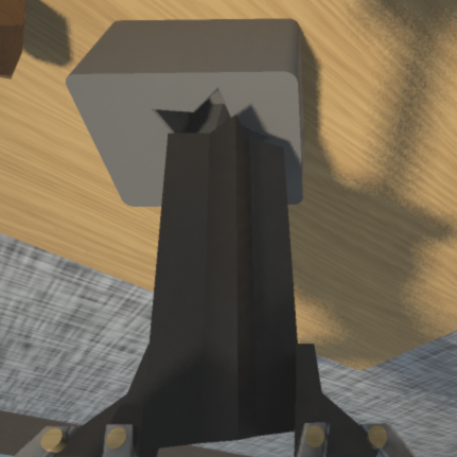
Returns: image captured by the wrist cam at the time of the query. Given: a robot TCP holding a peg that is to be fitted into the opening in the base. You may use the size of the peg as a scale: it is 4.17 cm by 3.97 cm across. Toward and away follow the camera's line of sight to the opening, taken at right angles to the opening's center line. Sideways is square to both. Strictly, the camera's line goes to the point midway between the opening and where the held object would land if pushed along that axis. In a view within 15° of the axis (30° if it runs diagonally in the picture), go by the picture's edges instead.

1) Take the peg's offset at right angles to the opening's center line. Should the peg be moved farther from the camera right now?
Yes

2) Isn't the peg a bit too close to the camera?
Yes

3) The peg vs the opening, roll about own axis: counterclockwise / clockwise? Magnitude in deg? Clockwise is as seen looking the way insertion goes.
1.4° clockwise
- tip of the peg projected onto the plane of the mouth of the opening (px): [229, 133]

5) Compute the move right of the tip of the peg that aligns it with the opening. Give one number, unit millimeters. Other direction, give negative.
-7
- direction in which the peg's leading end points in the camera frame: [-0.10, -0.88, 0.47]
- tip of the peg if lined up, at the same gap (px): [205, 156]
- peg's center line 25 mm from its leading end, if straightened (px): [214, 197]

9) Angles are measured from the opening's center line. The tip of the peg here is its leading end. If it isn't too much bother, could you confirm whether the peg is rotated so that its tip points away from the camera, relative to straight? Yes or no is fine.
No
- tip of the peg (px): [225, 151]

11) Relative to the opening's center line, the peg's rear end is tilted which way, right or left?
right

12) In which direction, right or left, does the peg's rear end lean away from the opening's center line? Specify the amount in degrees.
10.8° right
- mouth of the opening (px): [210, 138]
